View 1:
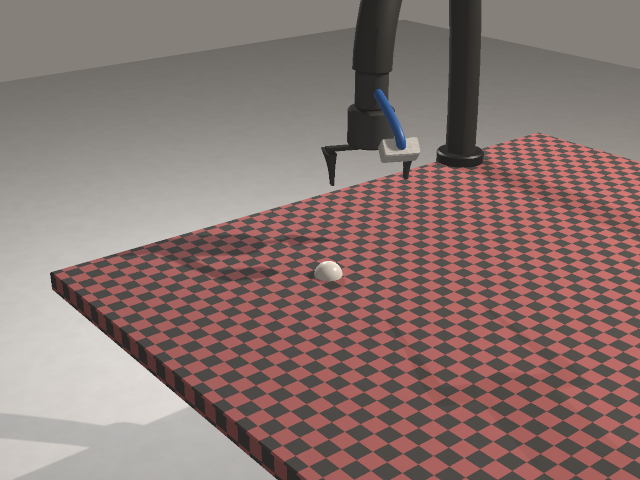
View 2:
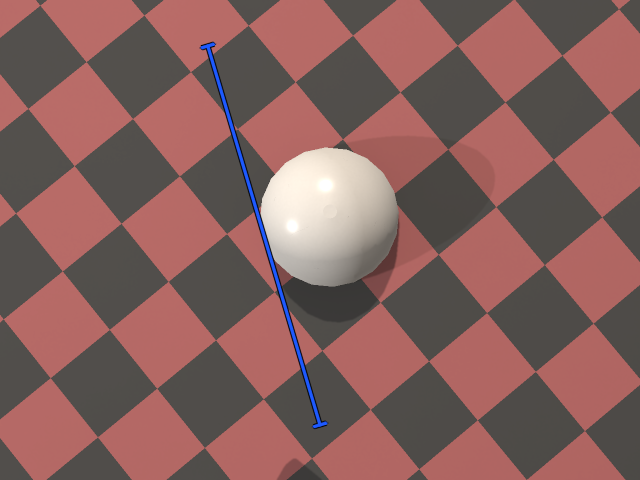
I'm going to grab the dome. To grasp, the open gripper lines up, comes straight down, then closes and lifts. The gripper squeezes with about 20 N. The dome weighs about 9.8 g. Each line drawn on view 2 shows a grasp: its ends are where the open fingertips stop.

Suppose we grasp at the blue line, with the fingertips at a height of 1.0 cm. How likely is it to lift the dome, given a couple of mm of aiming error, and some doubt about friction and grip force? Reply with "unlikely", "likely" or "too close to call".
unlikely
